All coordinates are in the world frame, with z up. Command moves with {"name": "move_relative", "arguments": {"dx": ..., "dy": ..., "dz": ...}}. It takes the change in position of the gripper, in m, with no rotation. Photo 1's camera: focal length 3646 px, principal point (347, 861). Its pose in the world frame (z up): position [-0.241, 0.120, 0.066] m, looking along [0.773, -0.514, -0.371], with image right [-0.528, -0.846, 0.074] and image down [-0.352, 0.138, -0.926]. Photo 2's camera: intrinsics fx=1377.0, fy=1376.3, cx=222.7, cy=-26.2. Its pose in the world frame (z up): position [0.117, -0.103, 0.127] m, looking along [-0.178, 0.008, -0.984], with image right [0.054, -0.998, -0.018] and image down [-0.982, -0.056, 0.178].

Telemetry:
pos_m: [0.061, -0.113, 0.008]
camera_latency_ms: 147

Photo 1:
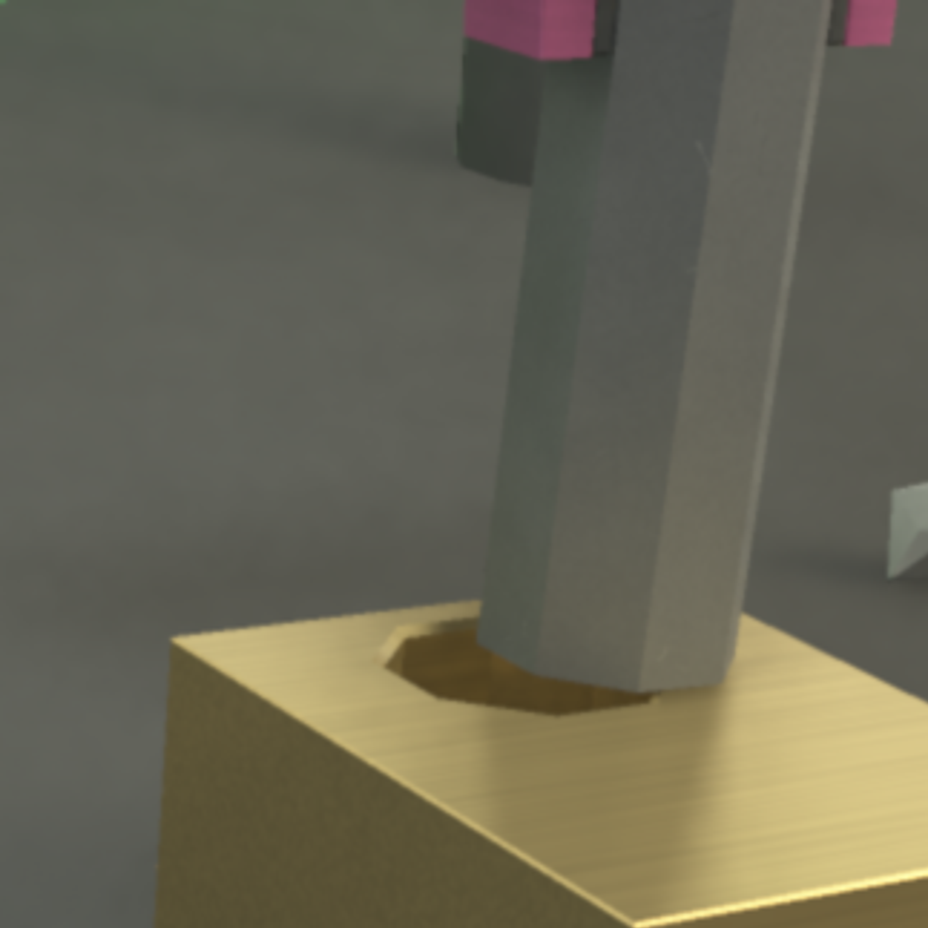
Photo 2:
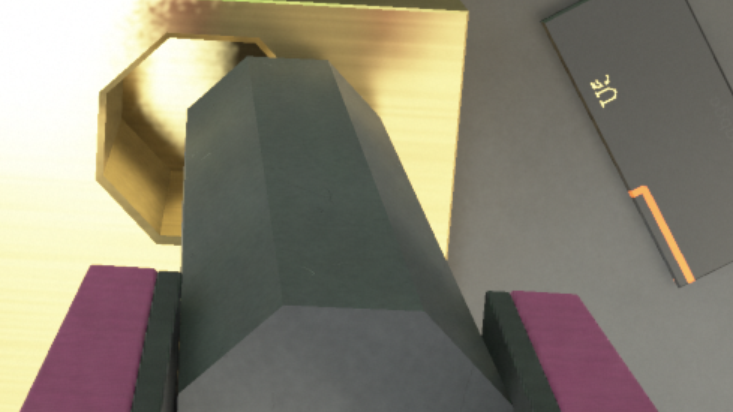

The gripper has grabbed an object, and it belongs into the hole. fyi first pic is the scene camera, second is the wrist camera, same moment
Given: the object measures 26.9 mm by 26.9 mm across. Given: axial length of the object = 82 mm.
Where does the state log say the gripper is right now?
[0.061, -0.113, 0.008]
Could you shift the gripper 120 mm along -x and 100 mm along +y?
{"name": "move_relative", "arguments": {"dx": -0.120, "dy": 0.100, "dz": 0.000}}
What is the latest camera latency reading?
147 ms
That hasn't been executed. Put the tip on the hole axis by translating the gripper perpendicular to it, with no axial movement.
{"name": "move_relative", "arguments": {"dx": 0.001, "dy": 0.010, "dz": 0.000}}
